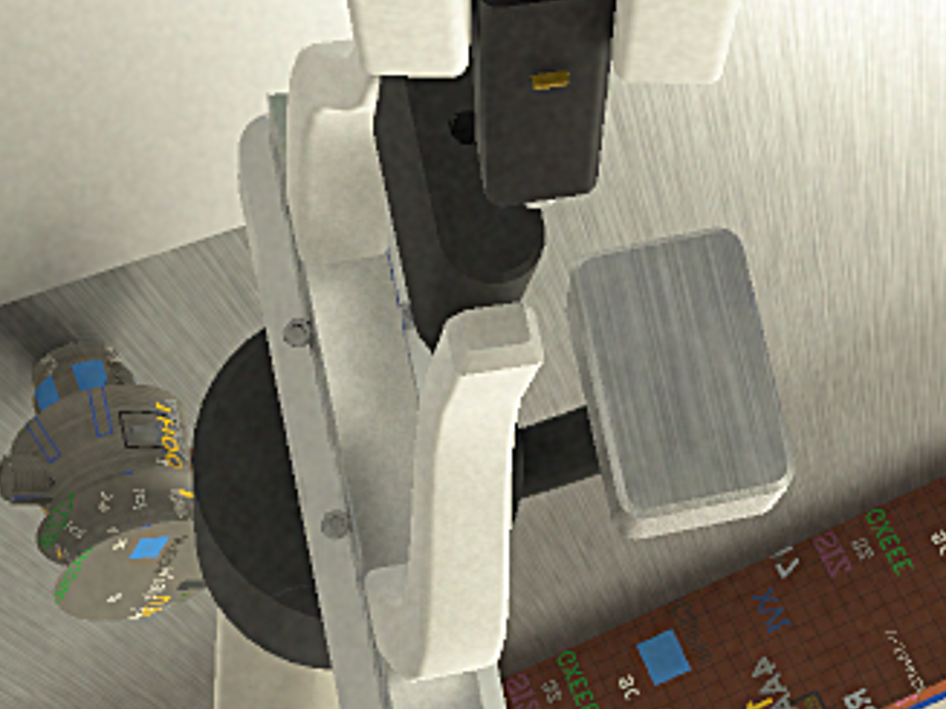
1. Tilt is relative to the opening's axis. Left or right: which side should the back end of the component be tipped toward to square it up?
Right
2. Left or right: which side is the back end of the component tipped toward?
Left
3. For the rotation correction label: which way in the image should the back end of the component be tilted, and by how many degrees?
Right, 8°
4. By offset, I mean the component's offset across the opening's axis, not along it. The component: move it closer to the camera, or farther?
Farther
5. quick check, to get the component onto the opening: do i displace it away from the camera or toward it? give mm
away from the camera, 27.6 mm
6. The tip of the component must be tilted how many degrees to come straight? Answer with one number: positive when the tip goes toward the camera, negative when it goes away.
+4°
